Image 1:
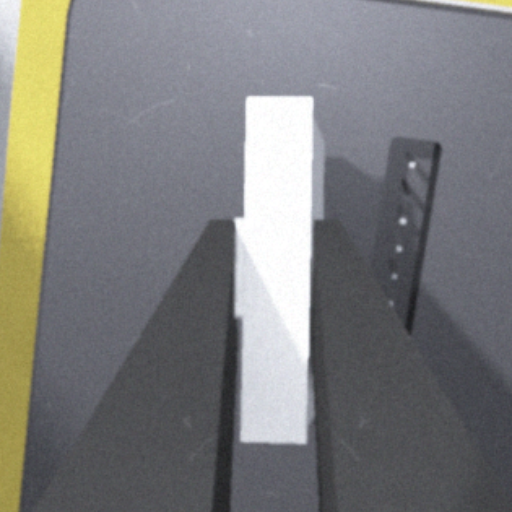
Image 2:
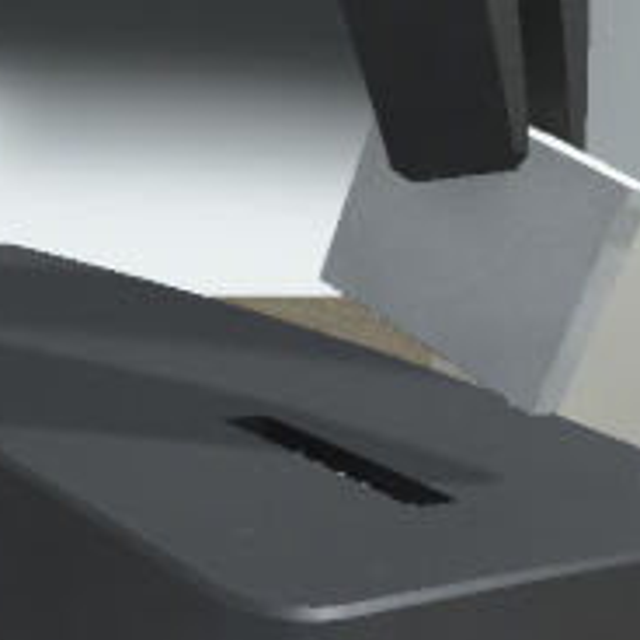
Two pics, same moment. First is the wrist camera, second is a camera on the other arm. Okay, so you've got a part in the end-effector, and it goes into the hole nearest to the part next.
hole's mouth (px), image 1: (397, 265)
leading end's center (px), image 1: (297, 272)
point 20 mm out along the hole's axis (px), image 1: (404, 301)
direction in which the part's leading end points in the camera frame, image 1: [0.10, 0.06, 0.99]
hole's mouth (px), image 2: (331, 455)
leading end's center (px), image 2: (433, 341)
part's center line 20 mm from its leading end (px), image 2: (490, 195)
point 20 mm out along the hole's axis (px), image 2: (347, 292)
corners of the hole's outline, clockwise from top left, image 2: (218, 419), (265, 414), (461, 501), (412, 507)
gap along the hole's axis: 13.8 mm
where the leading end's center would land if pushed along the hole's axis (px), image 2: (419, 447)
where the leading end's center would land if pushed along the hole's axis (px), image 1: (300, 249)
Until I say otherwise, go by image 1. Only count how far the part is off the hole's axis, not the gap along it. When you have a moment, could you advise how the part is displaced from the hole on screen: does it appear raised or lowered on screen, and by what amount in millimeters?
Raised, 2.1 mm
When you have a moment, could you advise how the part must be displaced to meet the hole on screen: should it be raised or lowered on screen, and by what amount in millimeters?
Lowered, 2.1 mm
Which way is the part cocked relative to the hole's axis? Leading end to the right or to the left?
right
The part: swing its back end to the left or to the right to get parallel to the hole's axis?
right
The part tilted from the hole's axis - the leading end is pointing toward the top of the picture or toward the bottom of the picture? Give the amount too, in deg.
down, 15 deg
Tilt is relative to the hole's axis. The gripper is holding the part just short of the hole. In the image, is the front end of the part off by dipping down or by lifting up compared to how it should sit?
down
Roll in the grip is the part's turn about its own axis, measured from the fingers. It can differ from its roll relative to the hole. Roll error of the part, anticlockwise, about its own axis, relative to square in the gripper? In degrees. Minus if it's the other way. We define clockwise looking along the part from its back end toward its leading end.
-1
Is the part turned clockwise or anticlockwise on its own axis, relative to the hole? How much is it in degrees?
anticlockwise, 8 deg
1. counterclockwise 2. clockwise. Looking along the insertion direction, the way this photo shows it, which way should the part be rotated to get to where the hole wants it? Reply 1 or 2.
2
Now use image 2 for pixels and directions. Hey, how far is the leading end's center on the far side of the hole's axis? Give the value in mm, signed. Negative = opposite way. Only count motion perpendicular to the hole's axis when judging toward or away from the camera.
+9.4
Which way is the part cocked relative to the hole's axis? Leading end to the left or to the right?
left
